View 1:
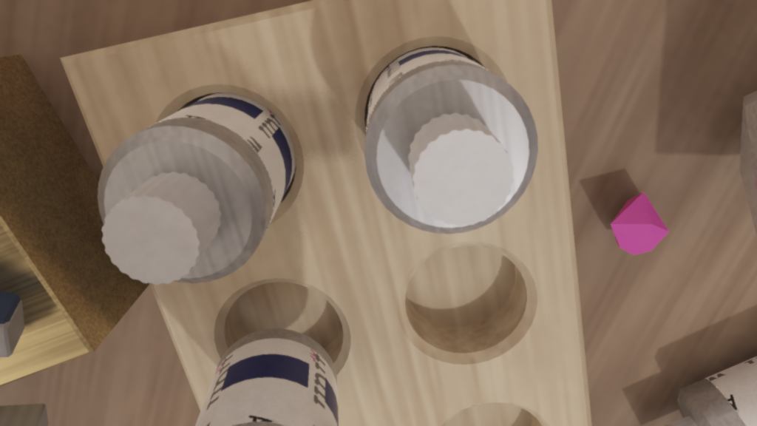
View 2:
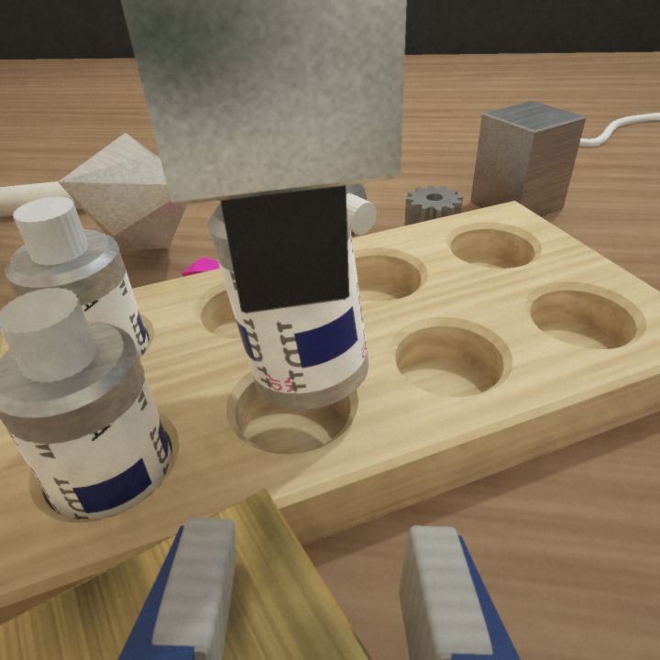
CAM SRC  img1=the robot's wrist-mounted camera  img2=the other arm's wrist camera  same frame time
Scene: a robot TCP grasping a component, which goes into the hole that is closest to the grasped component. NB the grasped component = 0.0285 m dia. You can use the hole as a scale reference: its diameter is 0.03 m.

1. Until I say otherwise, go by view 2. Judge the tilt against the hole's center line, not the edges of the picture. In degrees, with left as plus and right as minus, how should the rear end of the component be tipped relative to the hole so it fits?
-6°

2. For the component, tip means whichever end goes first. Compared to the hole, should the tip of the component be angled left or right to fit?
Left.

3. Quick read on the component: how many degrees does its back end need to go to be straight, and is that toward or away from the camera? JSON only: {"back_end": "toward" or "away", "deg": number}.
{"back_end": "toward", "deg": 5}

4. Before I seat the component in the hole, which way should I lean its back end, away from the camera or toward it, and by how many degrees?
Toward the camera, by 5 degrees.

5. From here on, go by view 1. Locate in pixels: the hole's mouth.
(282, 339)

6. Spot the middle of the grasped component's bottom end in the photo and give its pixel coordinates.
(277, 379)

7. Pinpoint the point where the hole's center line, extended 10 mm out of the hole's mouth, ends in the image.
(275, 363)

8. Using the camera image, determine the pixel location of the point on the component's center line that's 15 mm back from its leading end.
(271, 417)

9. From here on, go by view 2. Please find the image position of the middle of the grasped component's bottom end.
(312, 375)

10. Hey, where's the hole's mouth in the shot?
(292, 401)

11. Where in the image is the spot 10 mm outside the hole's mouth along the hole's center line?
(289, 372)

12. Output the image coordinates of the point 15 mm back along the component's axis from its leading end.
(302, 326)

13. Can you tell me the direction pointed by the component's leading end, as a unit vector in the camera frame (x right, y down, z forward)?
[0.16, 0.82, 0.56]

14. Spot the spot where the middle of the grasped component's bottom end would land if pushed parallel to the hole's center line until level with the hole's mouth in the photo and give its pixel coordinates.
(314, 398)

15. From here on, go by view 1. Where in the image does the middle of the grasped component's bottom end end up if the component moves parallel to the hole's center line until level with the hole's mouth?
(282, 358)

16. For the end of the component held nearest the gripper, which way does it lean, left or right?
right

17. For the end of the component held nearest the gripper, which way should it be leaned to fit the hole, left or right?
left
